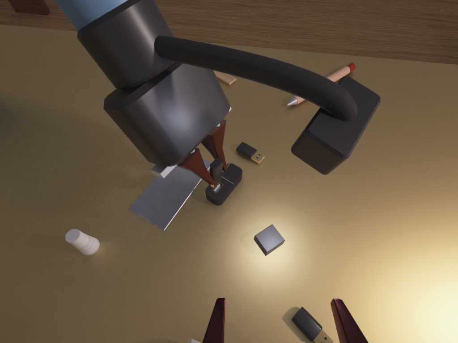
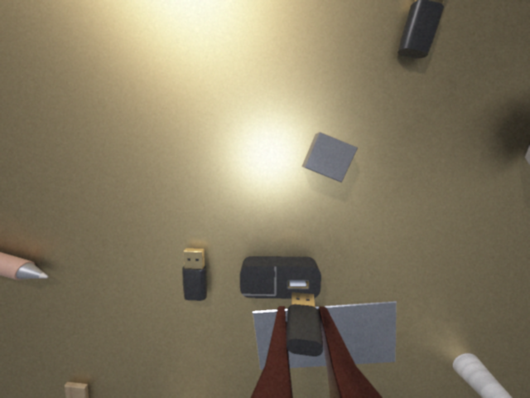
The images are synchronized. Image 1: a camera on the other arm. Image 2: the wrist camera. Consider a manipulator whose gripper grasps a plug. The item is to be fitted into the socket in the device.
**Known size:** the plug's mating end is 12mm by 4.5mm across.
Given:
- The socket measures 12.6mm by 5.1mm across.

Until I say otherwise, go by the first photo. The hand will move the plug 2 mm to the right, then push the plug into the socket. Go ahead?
No. Tilt the plug's rear end 4° to the left and 5° nearer to the camera, pivoting on its tip. Then make that move, and push it straight in.
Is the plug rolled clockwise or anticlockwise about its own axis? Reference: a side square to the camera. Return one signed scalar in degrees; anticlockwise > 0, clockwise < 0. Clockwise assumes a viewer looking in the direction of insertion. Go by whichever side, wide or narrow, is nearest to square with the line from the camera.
-36
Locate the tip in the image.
(215,183)
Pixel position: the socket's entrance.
(217,187)
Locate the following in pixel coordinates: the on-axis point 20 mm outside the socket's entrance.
(216,178)
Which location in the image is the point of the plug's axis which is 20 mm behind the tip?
(216,171)
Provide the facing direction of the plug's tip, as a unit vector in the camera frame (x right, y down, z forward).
[-0.08, 0.60, 0.79]
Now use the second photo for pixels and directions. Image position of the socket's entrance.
(298,284)
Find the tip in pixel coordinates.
(302,296)
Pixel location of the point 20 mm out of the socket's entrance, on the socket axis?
(303,306)
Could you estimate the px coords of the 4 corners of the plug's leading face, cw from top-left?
(291,291), (313,293), (313,301), (291,298)
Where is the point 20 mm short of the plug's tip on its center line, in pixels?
(303,322)
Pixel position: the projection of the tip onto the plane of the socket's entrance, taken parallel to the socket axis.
(300,286)
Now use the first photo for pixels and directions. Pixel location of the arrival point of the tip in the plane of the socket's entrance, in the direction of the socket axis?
(216,187)
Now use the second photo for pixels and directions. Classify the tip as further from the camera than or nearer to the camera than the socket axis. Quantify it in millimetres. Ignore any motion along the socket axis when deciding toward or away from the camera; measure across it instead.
1 mm further
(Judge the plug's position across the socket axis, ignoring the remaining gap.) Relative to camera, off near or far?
Far
